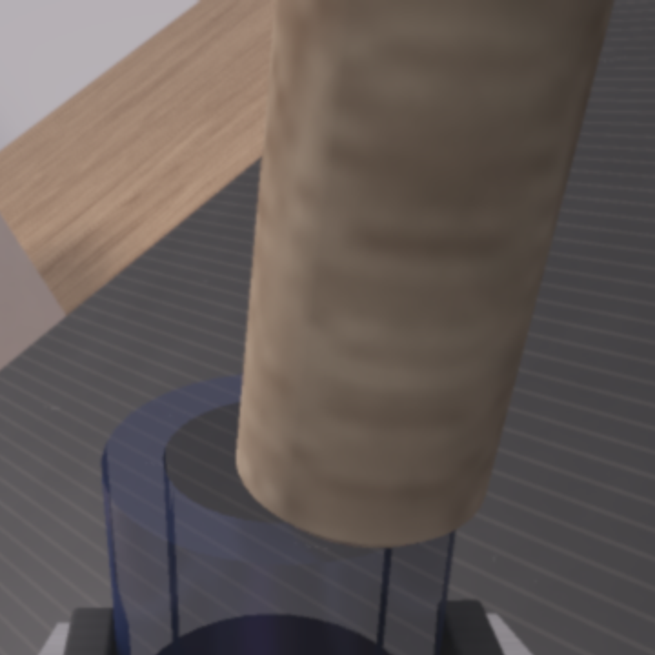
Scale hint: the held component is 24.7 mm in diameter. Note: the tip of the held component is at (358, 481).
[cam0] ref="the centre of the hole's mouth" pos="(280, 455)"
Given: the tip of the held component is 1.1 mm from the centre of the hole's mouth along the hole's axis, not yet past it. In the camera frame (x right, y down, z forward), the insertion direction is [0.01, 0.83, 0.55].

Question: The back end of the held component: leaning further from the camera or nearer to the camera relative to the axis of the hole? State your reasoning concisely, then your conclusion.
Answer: If it were straight, the held component would be seen about 57° from end-on
It's seen about 55° from end-on
Its back end leans 57 - 55 = 2° nearer to the camera, so its tip points further from the camera
So: nearer

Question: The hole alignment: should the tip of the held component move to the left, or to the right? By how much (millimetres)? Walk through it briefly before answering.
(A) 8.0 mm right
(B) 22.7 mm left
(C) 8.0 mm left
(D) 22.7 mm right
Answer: Tip at (358, 481), hole at (280, 455)
Gap along the axis ≈ 1.1 mm
Pushed straight in, it lands at (357, 490)
Its miss has a component of 77.9 px to the right
Scale that way ≈ 9.72 px/mm
Offset = 77.9 / 9.72 = 8.0 mm
So: C

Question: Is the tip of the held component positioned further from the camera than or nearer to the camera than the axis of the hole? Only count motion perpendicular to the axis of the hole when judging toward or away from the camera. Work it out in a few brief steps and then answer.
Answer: Tip at (358, 481), hole at (280, 455)
Gap along the axis ≈ 1.1 mm
Pushed straight in, it lands at (357, 490)
Its miss has a component of 32.2 px nearer to the camera
Scale that way ≈ 5.2 px/mm
Offset = 32.2 / 5.2 = 6.2 mm
So: nearer

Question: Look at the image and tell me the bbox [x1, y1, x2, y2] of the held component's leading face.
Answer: [255, 424, 461, 547]

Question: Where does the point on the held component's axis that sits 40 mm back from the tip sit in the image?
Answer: (428, 69)

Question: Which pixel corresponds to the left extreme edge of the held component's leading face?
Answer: (255, 470)

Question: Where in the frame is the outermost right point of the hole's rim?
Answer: (399, 460)

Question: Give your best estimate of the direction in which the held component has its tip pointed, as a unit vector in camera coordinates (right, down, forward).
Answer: [-0.06, 0.80, 0.60]

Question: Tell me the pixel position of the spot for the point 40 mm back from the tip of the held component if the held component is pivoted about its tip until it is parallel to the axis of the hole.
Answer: (386, 60)

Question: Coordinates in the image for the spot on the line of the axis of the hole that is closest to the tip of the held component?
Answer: (281, 446)
